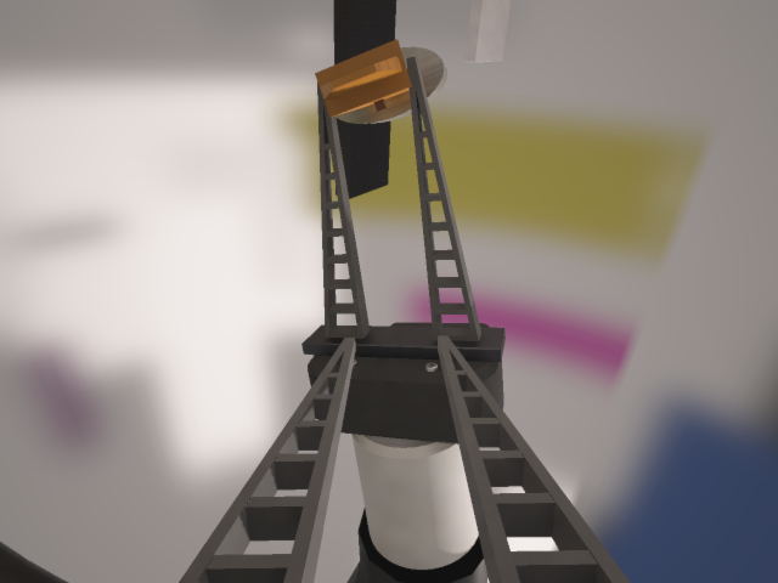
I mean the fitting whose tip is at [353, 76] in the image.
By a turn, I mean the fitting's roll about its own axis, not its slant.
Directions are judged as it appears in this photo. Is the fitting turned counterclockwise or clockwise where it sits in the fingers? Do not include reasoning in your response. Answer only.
Counterclockwise
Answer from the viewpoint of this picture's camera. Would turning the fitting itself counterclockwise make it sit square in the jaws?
No
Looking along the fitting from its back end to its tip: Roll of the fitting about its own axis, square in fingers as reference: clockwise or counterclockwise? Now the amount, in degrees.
12° clockwise
